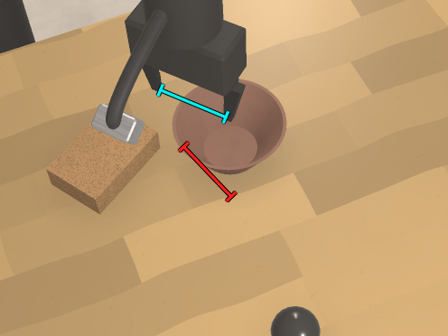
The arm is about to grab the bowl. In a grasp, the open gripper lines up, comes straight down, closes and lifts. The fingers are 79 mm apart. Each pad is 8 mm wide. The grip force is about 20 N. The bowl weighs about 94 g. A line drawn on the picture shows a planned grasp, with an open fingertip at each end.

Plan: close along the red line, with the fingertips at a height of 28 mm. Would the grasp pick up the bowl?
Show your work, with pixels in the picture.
Open fingertips: [183, 146] and [231, 196]
Way in: a finger hits the bowl at [177, 134].
Answer: No.
